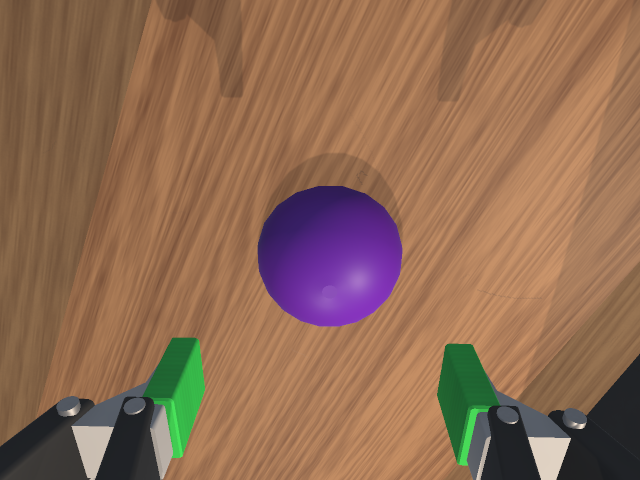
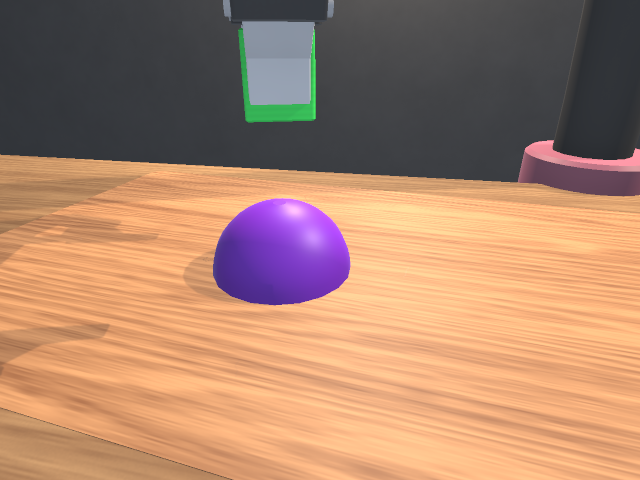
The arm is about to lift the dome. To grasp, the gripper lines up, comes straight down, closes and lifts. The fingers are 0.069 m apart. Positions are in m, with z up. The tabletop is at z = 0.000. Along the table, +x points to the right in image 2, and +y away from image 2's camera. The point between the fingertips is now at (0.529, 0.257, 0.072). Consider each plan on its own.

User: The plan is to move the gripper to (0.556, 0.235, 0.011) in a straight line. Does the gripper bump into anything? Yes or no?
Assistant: Yes

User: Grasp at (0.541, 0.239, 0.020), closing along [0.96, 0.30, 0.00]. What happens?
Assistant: It slips out of the fingers as they lift.
